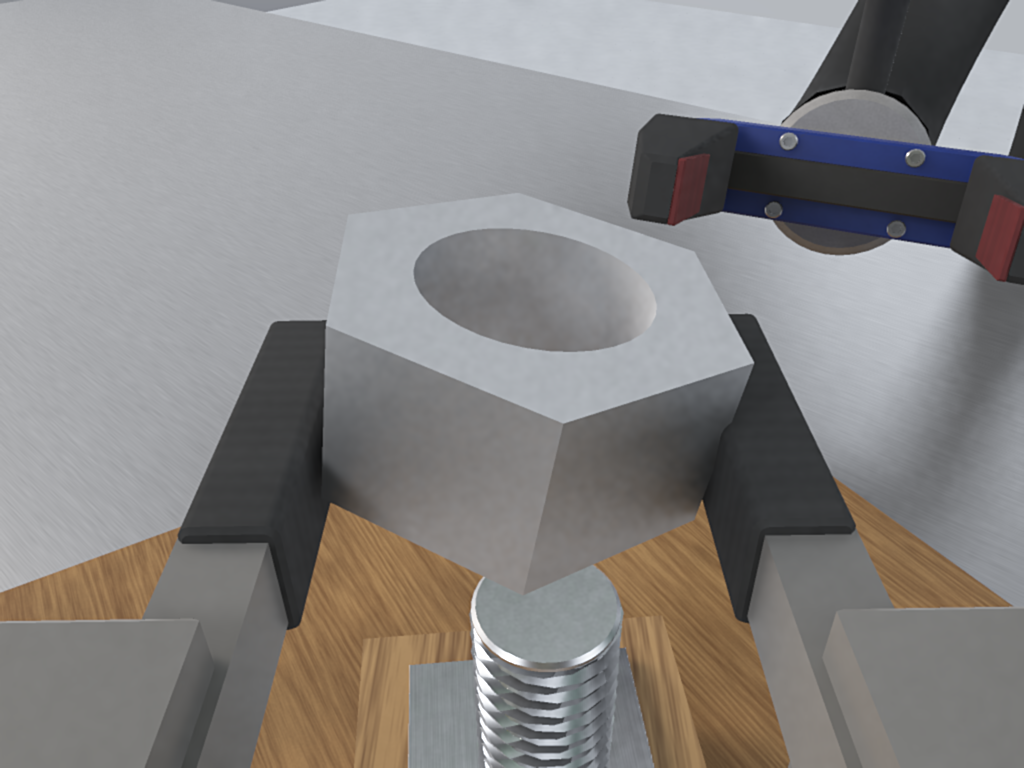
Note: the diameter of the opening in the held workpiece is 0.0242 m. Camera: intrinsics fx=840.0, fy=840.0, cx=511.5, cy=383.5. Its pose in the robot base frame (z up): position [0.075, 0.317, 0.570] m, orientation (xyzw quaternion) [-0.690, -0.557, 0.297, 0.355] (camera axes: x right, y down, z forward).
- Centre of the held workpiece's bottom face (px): (506, 441)
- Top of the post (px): (545, 603)
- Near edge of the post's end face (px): (547, 662)
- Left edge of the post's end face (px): (475, 602)
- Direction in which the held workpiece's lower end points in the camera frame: [-0.15, 0.81, 0.57]
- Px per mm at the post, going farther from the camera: 5.1
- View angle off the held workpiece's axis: 51°
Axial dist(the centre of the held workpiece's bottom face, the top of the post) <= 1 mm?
No
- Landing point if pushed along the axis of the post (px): (511, 673)
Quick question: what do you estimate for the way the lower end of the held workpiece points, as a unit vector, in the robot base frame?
[-0.04, -0.16, -0.99]
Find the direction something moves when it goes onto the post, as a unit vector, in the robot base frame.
[0.00, 0.00, -1.00]
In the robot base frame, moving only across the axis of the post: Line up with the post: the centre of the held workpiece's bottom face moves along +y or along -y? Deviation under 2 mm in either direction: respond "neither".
+y
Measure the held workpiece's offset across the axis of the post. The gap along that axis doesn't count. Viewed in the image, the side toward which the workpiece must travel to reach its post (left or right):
Right
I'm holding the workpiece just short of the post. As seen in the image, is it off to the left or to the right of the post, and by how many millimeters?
To the left, 5.1 mm
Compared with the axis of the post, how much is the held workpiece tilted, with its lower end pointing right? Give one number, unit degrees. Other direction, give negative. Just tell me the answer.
-9
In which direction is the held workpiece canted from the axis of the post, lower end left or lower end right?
Left
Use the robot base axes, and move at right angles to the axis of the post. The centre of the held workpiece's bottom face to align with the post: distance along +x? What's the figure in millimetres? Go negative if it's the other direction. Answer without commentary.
-11.3
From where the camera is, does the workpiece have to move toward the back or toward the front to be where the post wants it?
back
